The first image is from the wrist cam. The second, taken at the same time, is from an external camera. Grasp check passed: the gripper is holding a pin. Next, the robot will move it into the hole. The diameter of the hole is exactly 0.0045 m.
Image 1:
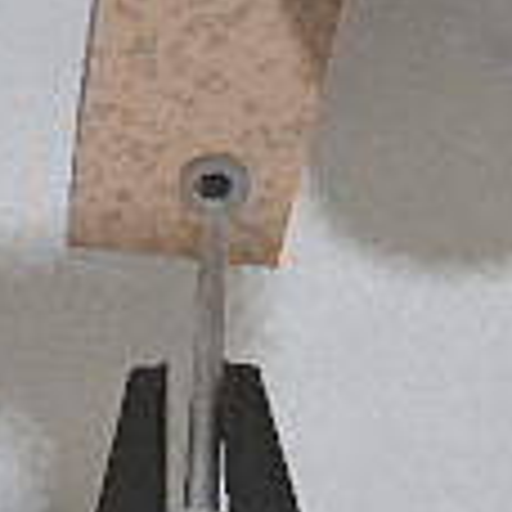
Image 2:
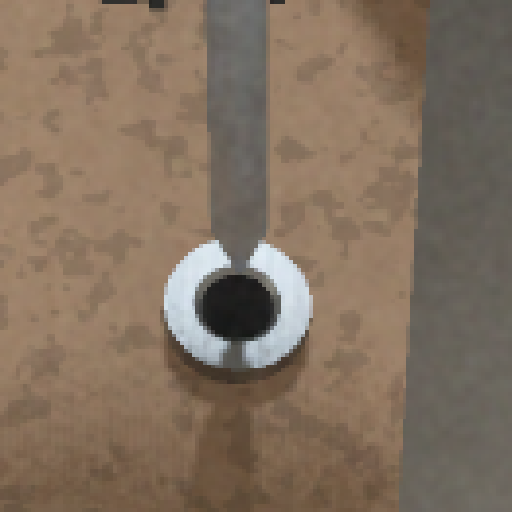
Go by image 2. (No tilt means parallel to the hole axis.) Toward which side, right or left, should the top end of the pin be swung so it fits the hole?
right
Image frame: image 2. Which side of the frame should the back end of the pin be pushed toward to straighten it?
Right
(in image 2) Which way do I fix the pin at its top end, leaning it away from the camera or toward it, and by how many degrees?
Toward the camera, 4°
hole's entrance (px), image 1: (214, 189)
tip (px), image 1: (215, 200)
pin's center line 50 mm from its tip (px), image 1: (202, 499)
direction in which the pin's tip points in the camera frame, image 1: [0.06, -0.49, 0.87]
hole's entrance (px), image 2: (237, 303)
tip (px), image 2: (239, 269)
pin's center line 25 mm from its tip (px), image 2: (236, 39)
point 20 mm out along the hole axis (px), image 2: (255, 147)
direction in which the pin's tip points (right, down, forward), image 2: [0.01, 0.62, 0.79]
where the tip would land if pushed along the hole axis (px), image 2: (237, 292)
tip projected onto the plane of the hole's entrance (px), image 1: (214, 185)
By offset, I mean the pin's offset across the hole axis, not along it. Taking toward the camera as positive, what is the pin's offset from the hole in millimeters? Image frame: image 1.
1 mm
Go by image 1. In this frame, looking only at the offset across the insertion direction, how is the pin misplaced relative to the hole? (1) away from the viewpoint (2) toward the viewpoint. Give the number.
2
